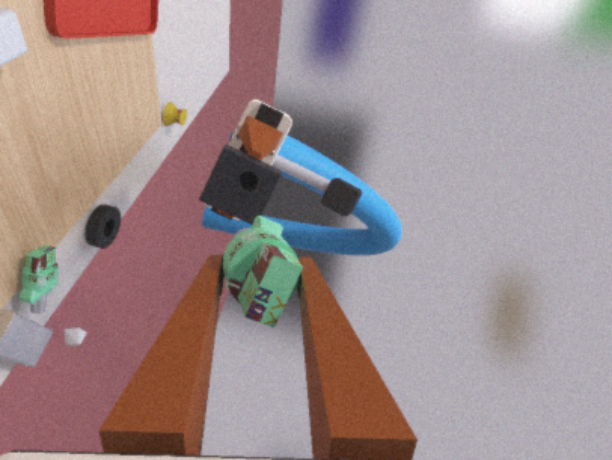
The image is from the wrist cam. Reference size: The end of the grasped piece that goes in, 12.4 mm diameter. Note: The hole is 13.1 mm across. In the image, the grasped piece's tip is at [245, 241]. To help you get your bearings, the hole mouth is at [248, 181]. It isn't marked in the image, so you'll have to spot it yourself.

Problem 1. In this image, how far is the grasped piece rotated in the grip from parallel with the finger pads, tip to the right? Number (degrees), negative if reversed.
-12
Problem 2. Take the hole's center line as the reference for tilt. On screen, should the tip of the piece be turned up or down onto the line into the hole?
up
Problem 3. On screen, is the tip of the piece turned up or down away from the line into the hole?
down
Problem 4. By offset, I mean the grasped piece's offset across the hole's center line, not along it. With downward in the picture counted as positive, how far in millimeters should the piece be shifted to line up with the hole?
-13.2 mm
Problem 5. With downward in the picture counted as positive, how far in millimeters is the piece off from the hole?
+13.2 mm
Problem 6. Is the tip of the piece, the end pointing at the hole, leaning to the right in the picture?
No
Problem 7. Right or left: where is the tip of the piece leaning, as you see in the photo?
left
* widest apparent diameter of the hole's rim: 21 px
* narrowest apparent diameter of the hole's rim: 20 px
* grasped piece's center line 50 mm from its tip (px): [269, 284]
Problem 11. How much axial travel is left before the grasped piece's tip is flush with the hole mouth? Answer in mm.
Unclear when looking along the axis: about 63 to 89 mm. A look from the side would help.
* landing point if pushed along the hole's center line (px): [250, 202]
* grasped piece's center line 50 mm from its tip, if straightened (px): [239, 294]
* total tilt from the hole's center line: 13 degrees
